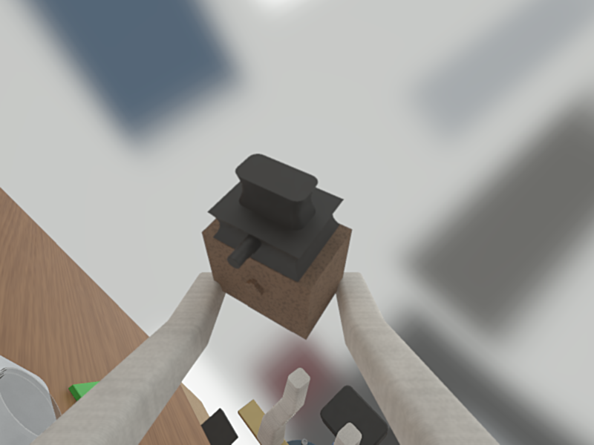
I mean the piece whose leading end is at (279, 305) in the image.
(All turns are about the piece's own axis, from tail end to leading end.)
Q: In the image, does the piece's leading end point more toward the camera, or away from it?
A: away
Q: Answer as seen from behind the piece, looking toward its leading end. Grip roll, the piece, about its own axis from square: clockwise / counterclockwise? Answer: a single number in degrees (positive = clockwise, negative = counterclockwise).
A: 31
